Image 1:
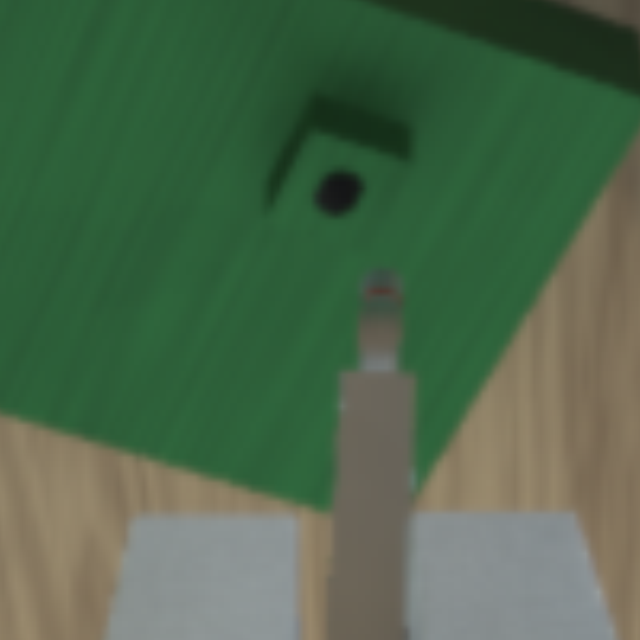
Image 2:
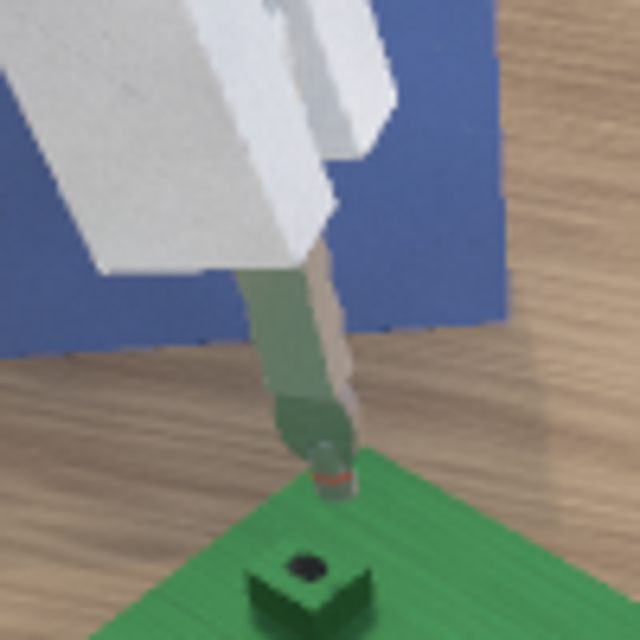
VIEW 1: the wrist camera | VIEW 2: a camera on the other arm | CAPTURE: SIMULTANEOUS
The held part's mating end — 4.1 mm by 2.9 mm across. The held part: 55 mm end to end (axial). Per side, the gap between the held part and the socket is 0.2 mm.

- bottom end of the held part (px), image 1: (382, 286)
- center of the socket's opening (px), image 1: (338, 193)
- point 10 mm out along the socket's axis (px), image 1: (339, 280)
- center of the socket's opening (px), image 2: (307, 567)
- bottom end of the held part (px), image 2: (338, 494)
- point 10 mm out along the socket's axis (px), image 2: (298, 491)
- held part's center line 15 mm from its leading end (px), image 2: (309, 376)
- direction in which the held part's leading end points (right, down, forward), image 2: [0.12, 0.64, 0.76]
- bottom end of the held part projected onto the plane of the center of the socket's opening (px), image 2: (344, 551)
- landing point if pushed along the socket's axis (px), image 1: (379, 221)
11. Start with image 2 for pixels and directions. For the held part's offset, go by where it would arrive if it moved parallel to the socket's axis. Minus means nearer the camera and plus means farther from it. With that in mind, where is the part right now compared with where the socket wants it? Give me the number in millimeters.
+2 mm
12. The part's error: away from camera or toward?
Away from the camera.
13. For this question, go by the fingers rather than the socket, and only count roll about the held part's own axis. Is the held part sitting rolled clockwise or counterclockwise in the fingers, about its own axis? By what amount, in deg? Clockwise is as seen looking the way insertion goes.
Can't tell exactly from this view: somewhere between 21° clockwise and 12° counterclockwise. I'd look again from closer, or from another side.
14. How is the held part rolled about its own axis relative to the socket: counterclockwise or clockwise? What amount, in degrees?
Unclear from this view: somewhere between 4° counterclockwise and 37° counterclockwise. I'd look again from closer, or from another side.
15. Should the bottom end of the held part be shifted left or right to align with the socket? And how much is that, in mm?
4 mm left
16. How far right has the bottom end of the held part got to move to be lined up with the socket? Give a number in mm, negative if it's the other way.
-4
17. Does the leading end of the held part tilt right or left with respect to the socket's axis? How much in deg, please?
6° right
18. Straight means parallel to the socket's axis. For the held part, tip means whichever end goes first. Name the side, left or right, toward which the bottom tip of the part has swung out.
right
